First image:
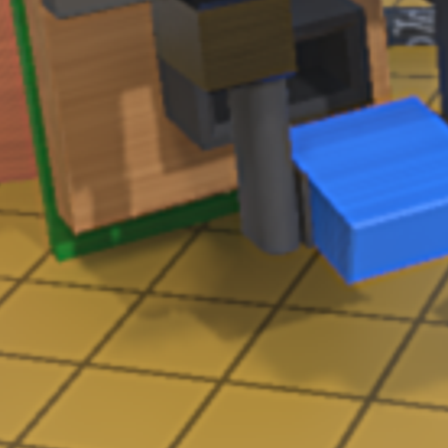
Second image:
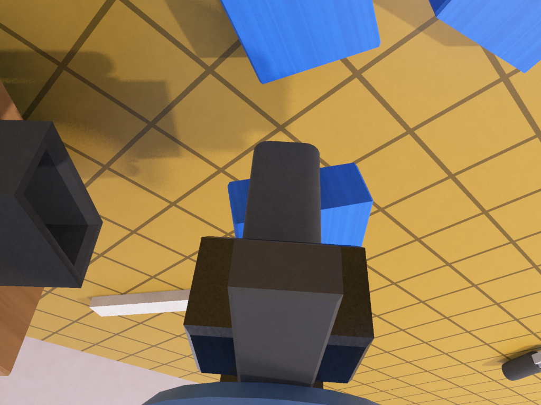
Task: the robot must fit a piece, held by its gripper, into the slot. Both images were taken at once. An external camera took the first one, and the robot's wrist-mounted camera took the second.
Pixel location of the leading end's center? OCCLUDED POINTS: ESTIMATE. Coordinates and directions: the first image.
[341, 141]

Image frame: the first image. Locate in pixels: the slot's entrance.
[284, 79]

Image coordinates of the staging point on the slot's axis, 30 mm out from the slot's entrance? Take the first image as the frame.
[341, 123]

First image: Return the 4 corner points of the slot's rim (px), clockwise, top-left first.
[211, 67], [349, 31], [355, 91], [219, 128]

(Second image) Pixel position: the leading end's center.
[236, 240]

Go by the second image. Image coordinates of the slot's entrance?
[67, 211]

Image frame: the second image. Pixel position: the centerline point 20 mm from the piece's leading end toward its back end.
[306, 228]

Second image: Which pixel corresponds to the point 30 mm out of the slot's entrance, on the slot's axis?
[180, 215]

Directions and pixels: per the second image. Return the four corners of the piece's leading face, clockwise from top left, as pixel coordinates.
[227, 186], [233, 223], [243, 288], [237, 253]

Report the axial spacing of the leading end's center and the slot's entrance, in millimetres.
44.9 mm

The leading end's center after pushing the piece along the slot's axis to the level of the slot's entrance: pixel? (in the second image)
[72, 235]

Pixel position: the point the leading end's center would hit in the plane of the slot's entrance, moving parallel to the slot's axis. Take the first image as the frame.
[255, 73]

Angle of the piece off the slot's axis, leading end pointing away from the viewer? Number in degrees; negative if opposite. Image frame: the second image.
-5

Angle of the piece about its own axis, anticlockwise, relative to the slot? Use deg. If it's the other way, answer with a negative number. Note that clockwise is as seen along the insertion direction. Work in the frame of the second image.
-2

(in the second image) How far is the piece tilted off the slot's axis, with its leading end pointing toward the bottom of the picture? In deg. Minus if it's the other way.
+11

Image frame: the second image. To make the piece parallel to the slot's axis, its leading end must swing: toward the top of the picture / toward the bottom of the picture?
up

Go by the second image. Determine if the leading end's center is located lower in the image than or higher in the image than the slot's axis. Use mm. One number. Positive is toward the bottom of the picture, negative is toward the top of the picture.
+6.5

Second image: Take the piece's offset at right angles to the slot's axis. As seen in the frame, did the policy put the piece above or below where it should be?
Below

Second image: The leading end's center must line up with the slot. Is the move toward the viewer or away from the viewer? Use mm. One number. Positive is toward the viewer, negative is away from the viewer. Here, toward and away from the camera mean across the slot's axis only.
+3.6

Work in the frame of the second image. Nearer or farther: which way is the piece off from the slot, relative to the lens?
Farther
